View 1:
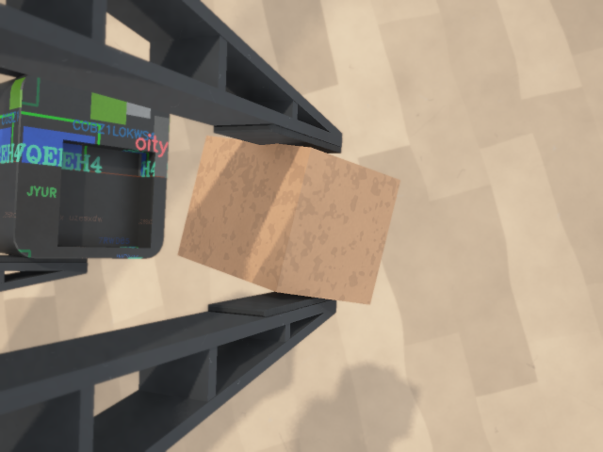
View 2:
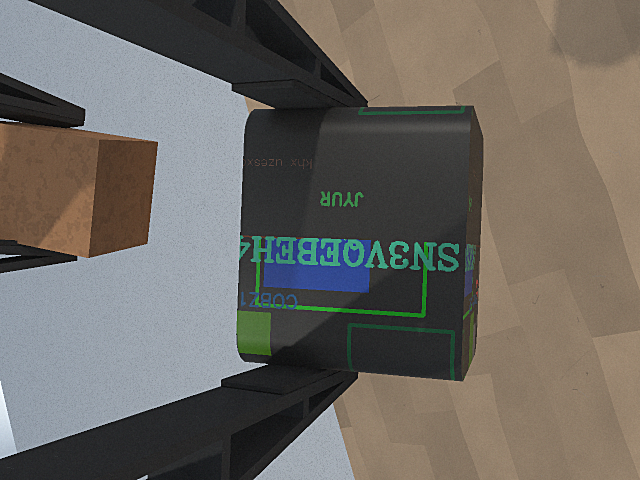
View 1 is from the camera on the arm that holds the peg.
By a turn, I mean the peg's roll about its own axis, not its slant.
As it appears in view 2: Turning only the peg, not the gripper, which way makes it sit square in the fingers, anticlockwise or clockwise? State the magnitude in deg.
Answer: clockwise, 9 deg
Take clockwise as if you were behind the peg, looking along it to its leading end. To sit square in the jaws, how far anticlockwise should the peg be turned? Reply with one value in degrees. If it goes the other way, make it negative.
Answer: +9
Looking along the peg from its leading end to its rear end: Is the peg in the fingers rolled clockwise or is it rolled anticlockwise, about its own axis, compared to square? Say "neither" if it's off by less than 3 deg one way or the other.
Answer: anticlockwise
